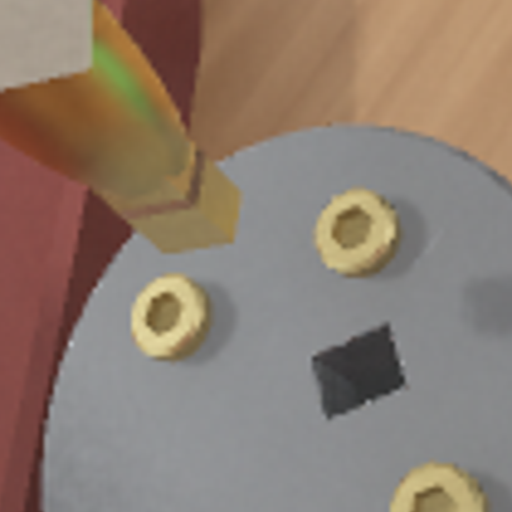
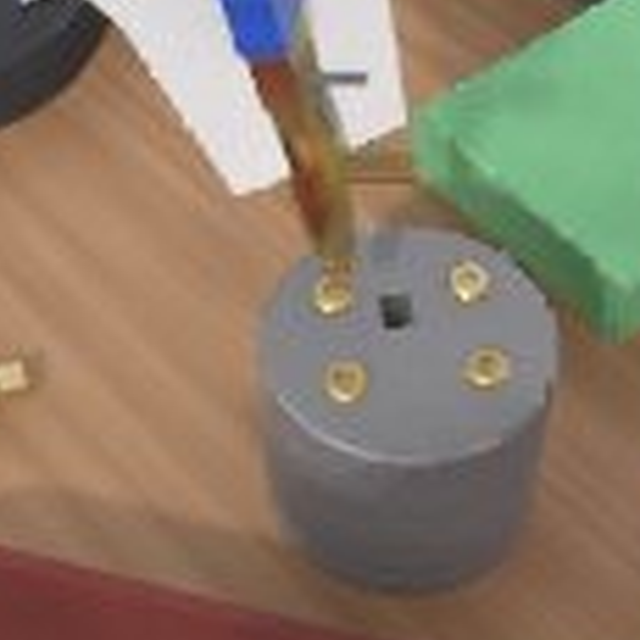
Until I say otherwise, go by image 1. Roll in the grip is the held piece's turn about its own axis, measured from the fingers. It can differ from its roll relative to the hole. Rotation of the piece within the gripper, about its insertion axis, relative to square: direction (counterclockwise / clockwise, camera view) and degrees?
clockwise, 32°
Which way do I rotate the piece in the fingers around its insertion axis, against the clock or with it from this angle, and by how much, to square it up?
Against the clock, 32°
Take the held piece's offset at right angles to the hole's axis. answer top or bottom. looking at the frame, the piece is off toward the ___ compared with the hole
top
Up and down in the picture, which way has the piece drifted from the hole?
Up
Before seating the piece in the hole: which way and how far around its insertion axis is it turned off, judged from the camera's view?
clockwise 17°
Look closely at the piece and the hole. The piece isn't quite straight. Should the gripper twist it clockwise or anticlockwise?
anticlockwise
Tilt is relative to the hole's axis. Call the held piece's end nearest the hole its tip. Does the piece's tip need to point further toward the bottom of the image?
No
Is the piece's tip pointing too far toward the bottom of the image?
Yes
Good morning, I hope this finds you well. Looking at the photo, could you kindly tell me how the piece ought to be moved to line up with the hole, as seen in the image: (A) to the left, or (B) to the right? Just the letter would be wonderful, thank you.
B
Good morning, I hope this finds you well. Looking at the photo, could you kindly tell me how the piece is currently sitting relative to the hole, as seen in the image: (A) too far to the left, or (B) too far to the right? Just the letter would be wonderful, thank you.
A
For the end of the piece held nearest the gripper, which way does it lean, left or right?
left
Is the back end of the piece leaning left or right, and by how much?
Left, 3°
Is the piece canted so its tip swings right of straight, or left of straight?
Right
